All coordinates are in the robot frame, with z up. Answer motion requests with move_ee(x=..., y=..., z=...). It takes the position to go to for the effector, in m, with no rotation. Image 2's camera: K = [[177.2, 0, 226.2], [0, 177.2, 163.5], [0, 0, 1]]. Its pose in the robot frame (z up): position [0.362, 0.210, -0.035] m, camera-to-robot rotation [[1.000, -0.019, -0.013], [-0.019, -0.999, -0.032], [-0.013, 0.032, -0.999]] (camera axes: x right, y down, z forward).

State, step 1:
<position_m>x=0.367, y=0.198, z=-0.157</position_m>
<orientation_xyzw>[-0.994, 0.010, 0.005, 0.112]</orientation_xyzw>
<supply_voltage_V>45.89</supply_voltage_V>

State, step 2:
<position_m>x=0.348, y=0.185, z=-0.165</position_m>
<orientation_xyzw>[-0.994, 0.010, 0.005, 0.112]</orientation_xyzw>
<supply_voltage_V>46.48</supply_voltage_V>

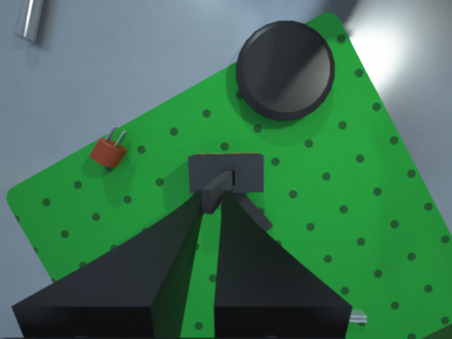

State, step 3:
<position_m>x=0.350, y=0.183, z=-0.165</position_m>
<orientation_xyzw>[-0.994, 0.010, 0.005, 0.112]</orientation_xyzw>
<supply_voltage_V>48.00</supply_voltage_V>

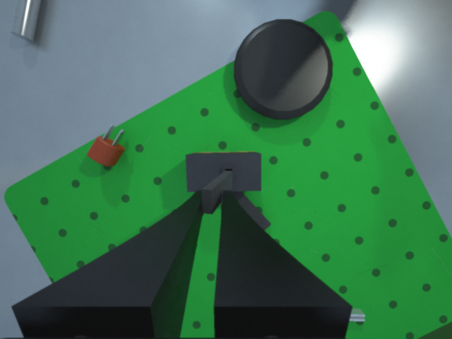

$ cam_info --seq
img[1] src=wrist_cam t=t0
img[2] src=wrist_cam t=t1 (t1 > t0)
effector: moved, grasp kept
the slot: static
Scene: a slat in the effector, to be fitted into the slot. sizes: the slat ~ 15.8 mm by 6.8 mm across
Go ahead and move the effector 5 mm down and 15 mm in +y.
move_ee(x=0.350, y=0.198, z=-0.170)
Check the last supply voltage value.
48.00 V
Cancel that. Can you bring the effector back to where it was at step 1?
move_ee(x=0.367, y=0.198, z=-0.157)
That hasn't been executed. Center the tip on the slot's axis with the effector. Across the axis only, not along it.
move_ee(x=0.350, y=0.183, z=-0.165)
